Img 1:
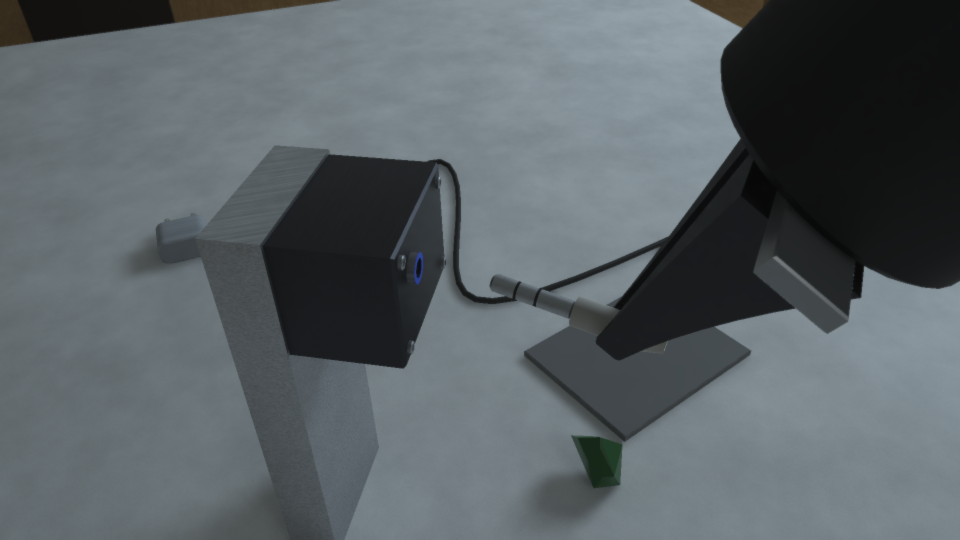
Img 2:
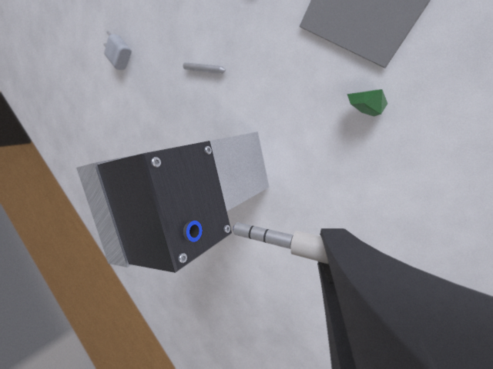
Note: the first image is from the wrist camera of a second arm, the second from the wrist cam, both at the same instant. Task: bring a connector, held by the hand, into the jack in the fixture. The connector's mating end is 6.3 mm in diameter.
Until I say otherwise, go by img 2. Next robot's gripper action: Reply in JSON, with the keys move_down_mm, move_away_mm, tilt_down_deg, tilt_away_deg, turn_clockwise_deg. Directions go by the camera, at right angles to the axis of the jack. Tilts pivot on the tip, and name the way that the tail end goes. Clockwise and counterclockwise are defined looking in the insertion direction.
{"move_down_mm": 2.1, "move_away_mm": -2.6, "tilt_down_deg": -11, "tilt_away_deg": -11, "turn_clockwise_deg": 0}
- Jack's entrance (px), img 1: (418, 268)
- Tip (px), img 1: (492, 281)
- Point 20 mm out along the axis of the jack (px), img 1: (475, 273)
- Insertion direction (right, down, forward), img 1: [-0.98, -0.10, 0.17]
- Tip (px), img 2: (235, 228)
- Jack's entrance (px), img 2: (194, 231)
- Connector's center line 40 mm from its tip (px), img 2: (317, 248)
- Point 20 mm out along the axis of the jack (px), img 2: (222, 232)
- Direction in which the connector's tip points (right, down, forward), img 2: [-0.89, -0.14, 0.44]
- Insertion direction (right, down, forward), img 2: [-0.81, 0.08, 0.58]
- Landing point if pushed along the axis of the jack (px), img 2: (198, 227)
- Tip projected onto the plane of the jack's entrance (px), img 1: (420, 274)
